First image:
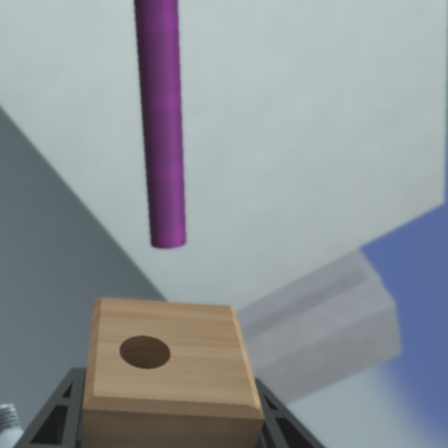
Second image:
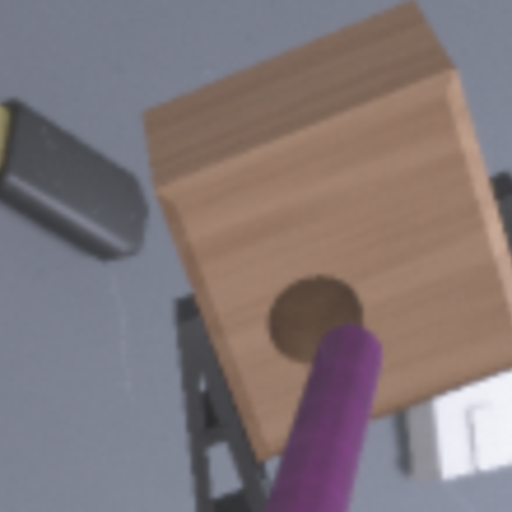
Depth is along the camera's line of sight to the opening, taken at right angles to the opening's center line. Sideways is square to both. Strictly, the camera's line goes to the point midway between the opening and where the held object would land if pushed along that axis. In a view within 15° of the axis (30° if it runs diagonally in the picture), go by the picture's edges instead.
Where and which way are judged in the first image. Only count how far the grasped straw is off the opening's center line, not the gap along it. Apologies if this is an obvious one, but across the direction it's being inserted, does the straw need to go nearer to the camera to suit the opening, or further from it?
nearer
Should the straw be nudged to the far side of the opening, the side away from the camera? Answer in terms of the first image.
No
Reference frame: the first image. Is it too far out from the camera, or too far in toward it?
Too far out from the camera, 6 mm.
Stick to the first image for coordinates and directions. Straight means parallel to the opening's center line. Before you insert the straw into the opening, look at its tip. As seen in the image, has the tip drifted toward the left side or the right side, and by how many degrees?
The right side, 10 degrees
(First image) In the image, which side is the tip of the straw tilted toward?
Right
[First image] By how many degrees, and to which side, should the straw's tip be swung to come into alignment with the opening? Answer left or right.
10 degrees, left
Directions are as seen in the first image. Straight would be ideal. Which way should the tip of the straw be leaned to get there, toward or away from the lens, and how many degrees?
Away from the lens, 10°
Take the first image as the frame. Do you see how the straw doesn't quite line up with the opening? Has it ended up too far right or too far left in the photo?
It's ended up too far right.
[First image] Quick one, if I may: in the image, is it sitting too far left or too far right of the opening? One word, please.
right
